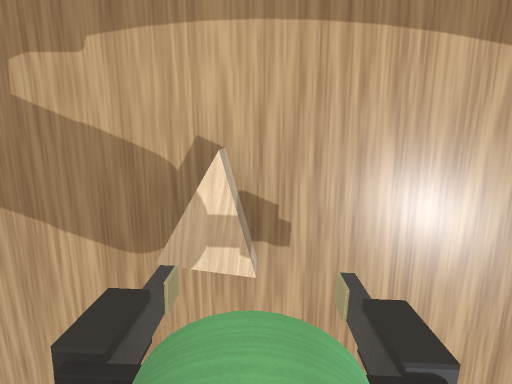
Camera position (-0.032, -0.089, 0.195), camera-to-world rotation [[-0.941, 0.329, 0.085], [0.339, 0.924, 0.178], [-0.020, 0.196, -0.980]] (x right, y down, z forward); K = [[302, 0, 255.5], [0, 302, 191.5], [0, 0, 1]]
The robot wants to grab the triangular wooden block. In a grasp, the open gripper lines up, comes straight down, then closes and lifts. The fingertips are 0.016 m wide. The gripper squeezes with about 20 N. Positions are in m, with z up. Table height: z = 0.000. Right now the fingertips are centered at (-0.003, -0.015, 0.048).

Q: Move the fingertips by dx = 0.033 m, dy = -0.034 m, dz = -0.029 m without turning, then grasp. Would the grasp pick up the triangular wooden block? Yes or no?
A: Yes

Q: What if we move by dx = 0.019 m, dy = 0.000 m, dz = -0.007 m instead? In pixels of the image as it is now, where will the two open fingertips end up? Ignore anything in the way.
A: (150, 284) and (298, 290)
